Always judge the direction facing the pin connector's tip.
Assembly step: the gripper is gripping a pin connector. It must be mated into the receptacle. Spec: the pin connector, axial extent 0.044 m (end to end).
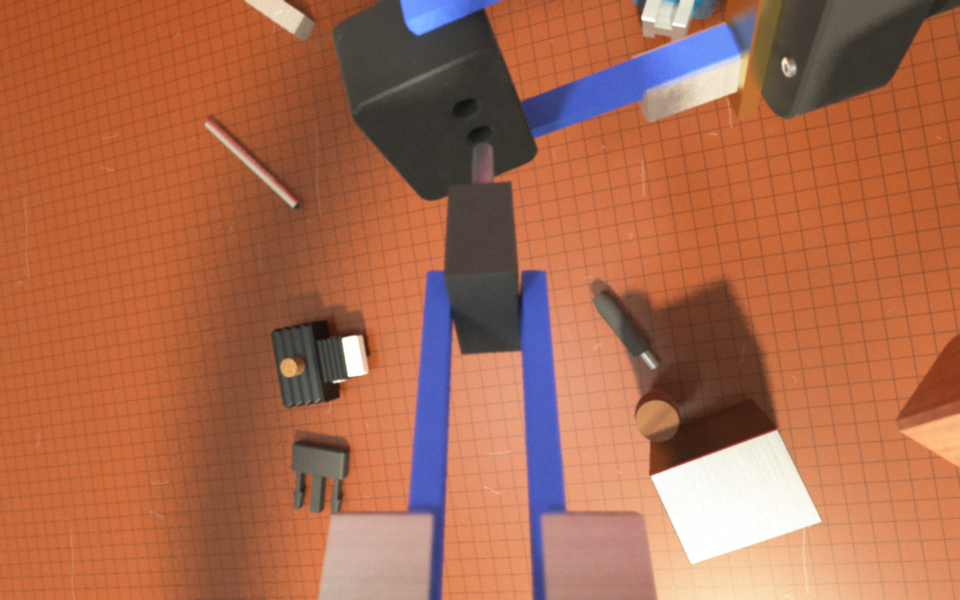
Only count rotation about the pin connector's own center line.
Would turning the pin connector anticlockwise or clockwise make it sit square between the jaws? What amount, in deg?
5 degrees anticlockwise

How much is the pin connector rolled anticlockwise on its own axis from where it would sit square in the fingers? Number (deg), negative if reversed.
-5
